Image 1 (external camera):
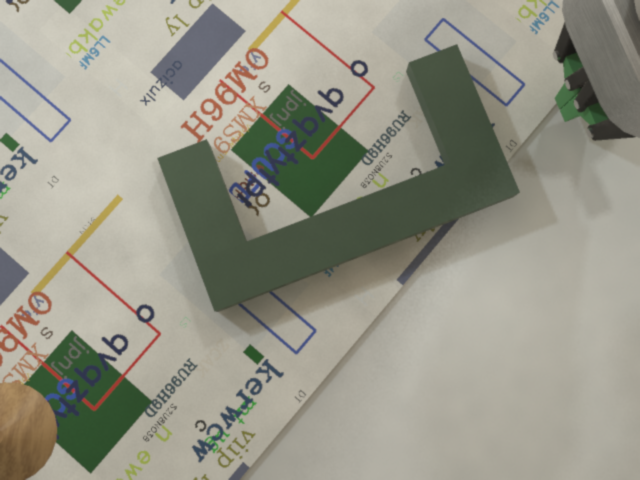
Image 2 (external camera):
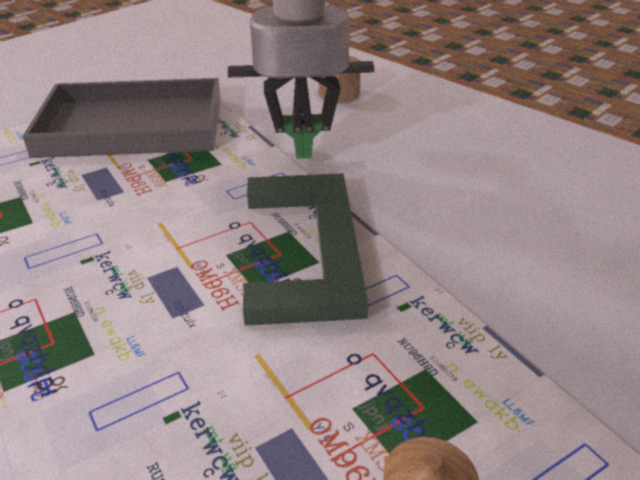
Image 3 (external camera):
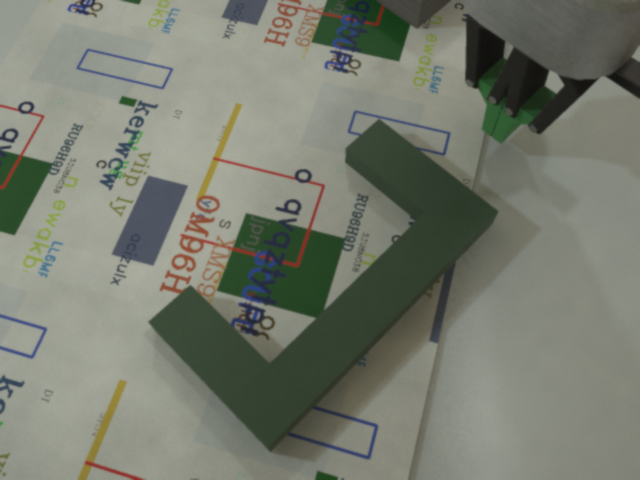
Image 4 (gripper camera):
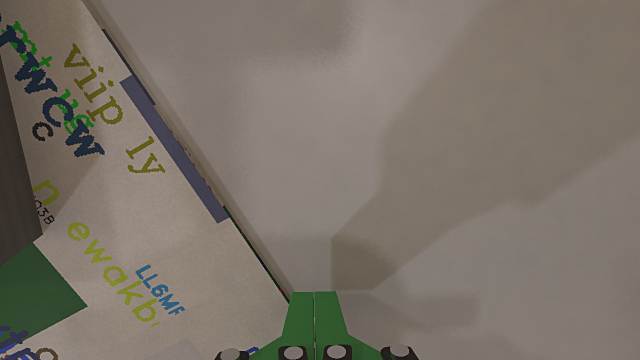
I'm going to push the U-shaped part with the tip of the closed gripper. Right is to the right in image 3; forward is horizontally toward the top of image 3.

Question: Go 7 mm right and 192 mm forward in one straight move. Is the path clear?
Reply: No.
